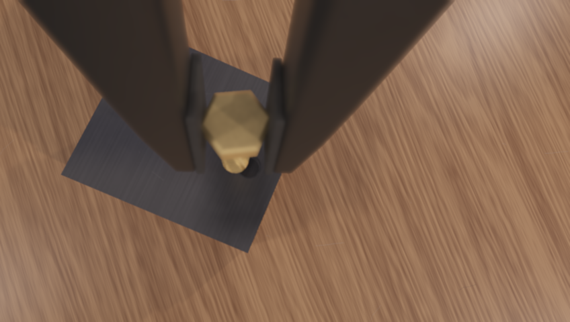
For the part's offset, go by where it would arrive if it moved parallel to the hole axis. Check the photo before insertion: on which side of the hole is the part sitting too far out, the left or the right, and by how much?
The left, 4.3 mm

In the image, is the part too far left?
Yes

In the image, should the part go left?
No

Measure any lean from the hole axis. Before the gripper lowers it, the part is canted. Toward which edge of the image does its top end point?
Right

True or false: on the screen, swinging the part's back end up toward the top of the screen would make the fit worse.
True

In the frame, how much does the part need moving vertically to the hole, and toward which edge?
2.7 mm, toward the top edge

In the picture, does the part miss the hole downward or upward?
It misses downward in the picture.
